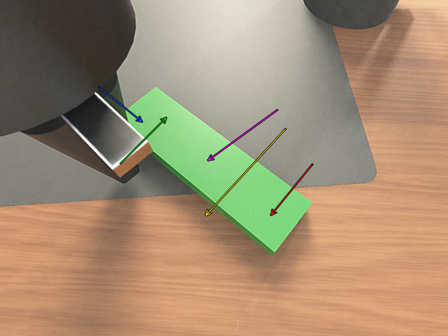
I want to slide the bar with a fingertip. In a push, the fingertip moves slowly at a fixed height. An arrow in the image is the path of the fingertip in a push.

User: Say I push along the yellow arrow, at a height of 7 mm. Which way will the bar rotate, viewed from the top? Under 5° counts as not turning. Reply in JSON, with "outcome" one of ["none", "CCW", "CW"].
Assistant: {"outcome": "CW"}
